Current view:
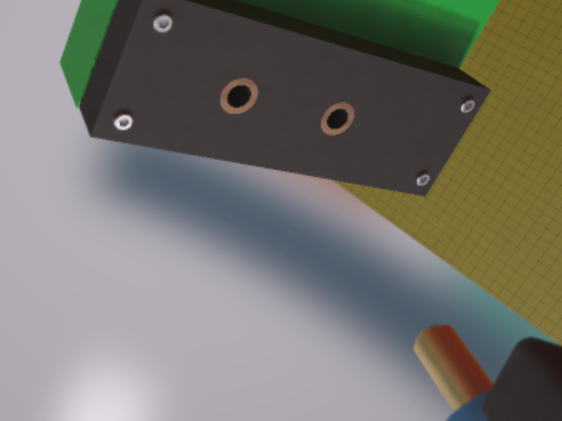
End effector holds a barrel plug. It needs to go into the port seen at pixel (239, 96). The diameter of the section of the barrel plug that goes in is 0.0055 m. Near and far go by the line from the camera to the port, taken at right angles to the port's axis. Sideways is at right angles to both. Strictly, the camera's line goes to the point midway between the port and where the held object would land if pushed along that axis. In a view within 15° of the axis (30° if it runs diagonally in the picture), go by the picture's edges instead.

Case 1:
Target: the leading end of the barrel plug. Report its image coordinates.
(430, 334)
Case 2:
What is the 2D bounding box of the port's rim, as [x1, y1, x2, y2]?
[226, 84, 251, 107]
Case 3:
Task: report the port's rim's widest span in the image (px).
26 px
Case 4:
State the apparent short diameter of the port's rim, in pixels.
21 px
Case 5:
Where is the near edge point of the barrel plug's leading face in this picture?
(425, 328)
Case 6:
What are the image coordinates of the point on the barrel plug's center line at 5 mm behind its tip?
(454, 369)
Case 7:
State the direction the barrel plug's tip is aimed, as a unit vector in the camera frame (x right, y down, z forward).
[-0.27, -0.55, 0.79]
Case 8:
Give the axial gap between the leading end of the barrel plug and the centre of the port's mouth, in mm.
75 mm
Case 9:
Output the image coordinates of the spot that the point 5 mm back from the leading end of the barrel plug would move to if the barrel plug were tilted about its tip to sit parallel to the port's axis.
(456, 367)
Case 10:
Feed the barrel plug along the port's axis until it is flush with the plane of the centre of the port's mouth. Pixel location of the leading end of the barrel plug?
(216, 66)
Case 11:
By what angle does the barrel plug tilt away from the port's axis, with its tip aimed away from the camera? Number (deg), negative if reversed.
-2
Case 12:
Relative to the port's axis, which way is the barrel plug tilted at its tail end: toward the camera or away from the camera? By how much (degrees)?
away, 2 deg
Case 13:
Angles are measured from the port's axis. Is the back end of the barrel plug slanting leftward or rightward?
It slants leftward.
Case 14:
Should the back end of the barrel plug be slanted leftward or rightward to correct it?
It should be slanted rightward.
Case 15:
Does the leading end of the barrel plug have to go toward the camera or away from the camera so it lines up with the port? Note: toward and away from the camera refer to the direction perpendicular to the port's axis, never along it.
away
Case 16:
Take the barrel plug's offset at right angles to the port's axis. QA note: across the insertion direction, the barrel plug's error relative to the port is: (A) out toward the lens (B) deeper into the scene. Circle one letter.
A
